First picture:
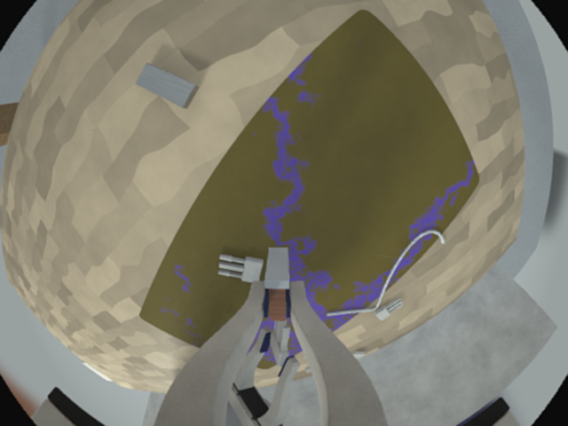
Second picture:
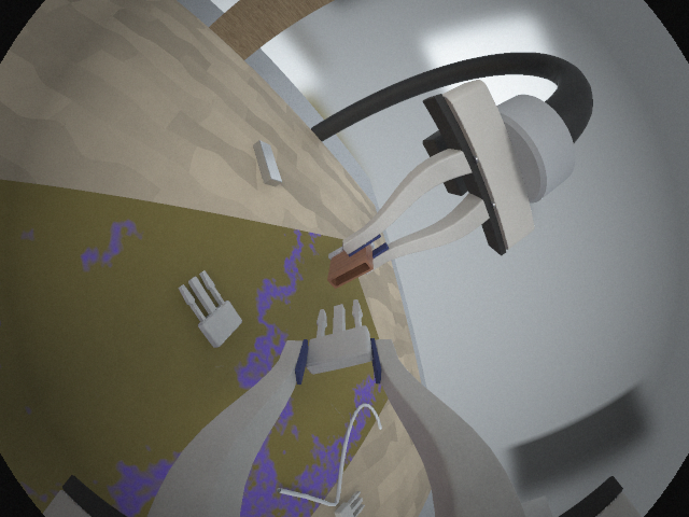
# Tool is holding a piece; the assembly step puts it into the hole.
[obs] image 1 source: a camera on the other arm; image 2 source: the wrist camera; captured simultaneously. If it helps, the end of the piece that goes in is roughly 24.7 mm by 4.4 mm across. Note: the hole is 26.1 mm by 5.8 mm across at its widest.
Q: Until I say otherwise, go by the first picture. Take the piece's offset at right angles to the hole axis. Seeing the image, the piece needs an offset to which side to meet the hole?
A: The left
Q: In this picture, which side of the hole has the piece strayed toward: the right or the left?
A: It has strayed toward the right.
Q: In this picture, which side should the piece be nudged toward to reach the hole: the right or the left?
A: It should be nudged toward the left.
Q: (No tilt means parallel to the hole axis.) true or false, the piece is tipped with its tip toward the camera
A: false
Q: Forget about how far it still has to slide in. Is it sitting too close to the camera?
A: No
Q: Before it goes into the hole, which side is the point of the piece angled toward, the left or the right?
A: It's angled toward the right.
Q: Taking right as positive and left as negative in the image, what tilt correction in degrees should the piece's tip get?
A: -6°
